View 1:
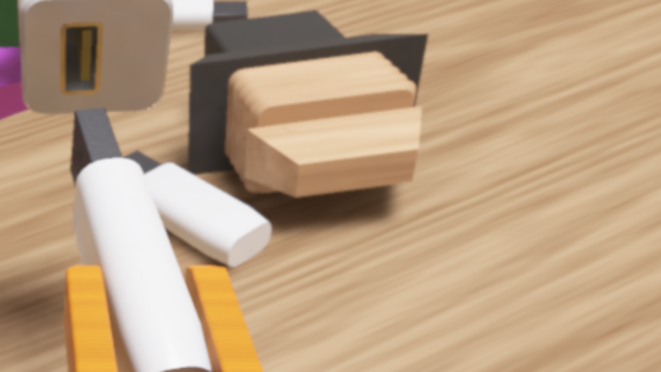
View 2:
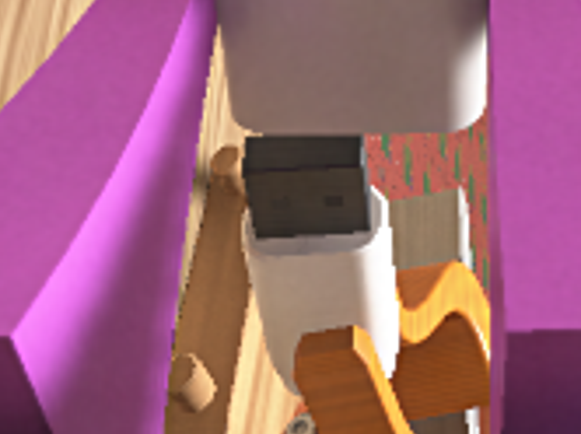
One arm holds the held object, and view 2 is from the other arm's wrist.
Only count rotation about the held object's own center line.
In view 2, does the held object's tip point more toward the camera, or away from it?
toward
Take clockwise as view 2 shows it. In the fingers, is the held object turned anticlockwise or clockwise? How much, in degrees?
0.2 degrees anticlockwise
